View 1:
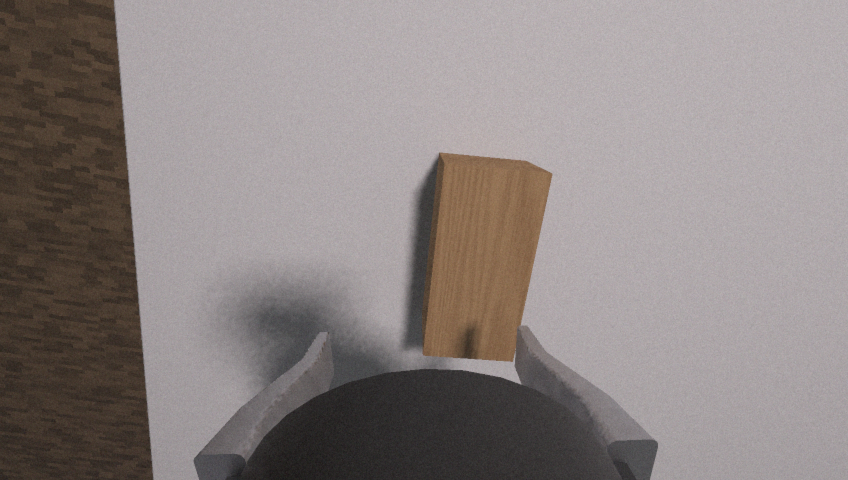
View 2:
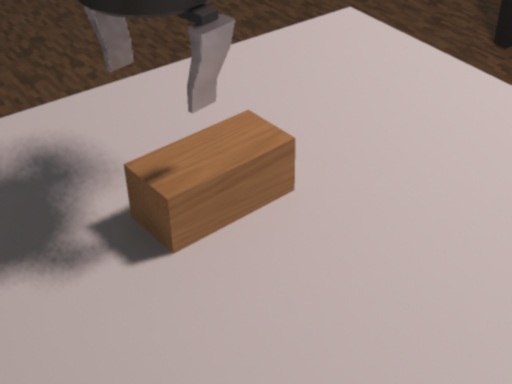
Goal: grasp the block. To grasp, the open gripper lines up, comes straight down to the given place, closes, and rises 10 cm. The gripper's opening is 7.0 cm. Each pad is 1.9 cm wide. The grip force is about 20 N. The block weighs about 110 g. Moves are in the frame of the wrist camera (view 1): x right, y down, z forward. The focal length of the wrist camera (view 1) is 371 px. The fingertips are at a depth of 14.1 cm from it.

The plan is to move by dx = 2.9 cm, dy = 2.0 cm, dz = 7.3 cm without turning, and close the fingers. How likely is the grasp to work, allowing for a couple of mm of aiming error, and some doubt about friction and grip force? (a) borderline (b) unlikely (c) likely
b

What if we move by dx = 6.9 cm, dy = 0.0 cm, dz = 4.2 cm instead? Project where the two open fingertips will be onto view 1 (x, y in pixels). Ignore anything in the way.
(493, 327) and (634, 322)
